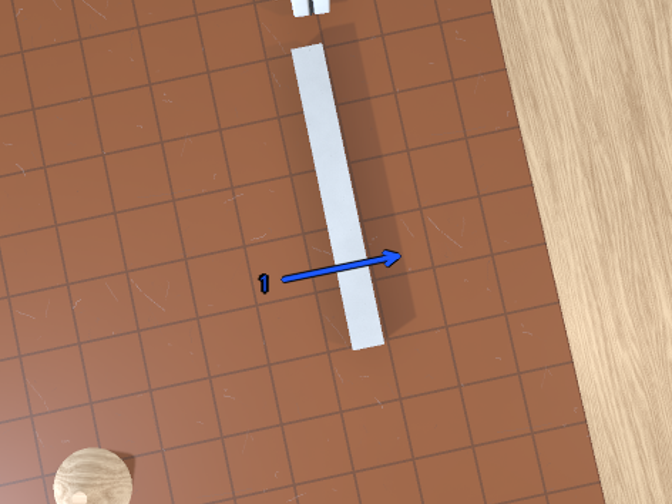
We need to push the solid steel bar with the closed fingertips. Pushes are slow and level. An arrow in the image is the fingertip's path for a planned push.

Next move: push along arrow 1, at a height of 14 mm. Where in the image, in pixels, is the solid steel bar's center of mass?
(337, 196)

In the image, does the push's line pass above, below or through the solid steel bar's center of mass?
Below it

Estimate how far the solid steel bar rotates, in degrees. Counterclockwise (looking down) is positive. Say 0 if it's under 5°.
28
